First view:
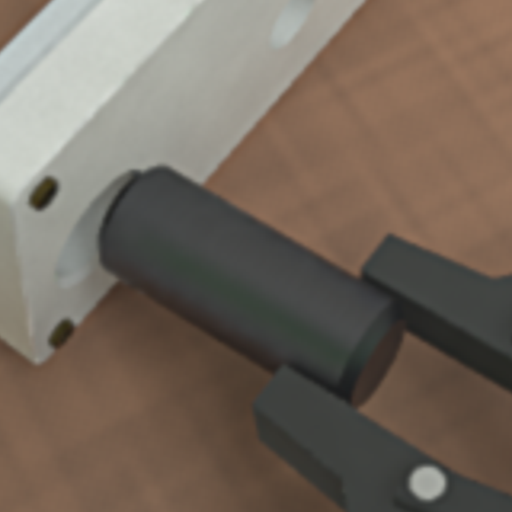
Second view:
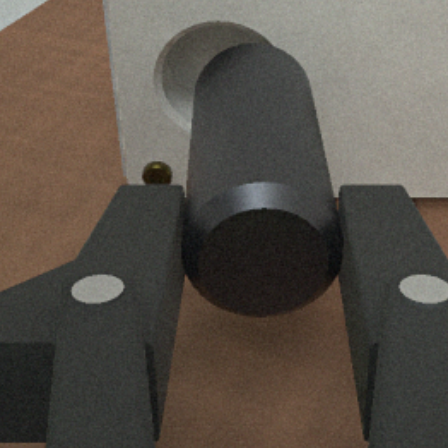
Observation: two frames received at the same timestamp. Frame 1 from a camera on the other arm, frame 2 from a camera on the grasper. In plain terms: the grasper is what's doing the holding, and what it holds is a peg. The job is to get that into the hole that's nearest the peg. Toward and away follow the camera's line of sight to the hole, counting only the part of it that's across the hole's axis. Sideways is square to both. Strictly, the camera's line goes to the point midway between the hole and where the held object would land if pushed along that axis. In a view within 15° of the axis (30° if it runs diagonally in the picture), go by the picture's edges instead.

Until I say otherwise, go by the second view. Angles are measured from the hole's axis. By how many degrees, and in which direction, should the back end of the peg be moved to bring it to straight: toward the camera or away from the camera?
5.3°, away from the camera

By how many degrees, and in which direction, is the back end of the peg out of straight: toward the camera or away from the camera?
5.3°, toward the camera

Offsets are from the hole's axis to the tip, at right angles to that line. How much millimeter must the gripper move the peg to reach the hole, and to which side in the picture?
5.2 mm to the left

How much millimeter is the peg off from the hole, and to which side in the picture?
5.2 mm to the right

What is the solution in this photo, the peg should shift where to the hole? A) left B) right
A

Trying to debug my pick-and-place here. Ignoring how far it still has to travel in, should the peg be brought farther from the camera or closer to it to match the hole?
Closer

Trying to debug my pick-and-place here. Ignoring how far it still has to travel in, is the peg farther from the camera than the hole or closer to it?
Farther

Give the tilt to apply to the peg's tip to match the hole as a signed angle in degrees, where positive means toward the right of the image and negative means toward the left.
+1.7°

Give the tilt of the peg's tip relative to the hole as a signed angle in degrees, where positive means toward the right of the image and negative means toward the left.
-1.7°

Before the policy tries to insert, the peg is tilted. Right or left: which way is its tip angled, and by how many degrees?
Left, 1.7 degrees
